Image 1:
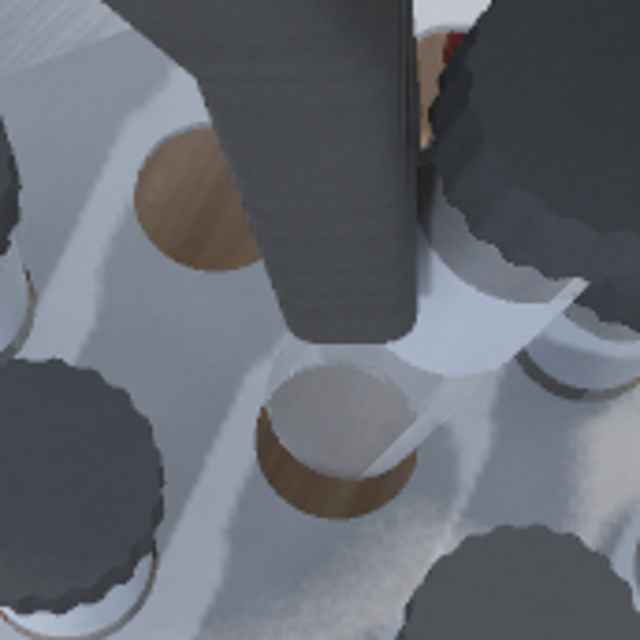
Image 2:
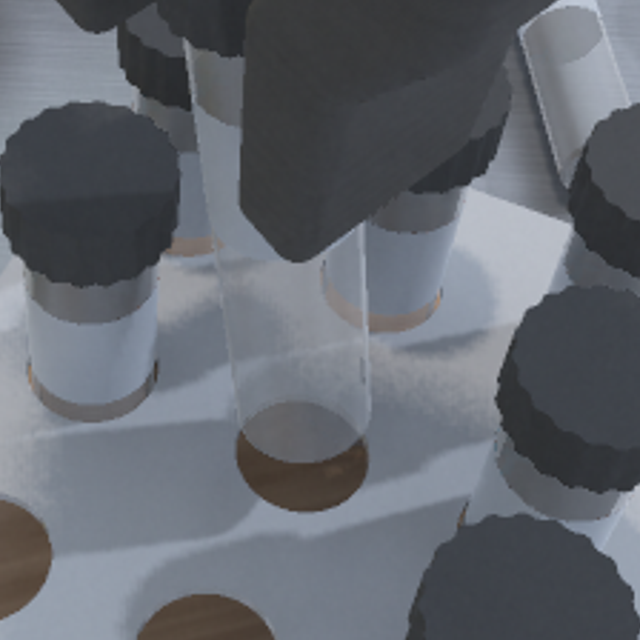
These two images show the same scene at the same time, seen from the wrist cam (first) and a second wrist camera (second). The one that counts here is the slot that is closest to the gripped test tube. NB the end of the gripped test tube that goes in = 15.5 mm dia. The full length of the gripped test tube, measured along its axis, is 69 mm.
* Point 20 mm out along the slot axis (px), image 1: [351, 388]
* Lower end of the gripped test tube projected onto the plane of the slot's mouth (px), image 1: [337, 428]
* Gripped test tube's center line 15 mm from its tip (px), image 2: [296, 329]
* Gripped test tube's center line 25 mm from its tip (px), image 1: [417, 319]
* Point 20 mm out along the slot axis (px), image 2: [320, 361]
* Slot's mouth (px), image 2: [302, 451]
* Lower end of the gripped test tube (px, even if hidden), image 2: [304, 413]

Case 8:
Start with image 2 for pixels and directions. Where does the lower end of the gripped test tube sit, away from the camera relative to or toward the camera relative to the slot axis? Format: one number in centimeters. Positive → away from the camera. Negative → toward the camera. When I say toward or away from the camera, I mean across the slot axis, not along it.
-0.09

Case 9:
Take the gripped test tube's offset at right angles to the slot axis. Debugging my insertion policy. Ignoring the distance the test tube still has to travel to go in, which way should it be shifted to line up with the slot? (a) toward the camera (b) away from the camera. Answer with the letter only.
b
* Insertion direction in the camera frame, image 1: [-0.17, 0.25, 0.95]

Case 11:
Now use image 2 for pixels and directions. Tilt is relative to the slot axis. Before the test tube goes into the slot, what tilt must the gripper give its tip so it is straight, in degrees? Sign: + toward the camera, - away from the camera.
-4°
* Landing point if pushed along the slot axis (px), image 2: [296, 456]
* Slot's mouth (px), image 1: [337, 439]

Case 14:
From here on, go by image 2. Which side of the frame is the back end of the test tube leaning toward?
Left
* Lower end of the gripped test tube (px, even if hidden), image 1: [343, 403]
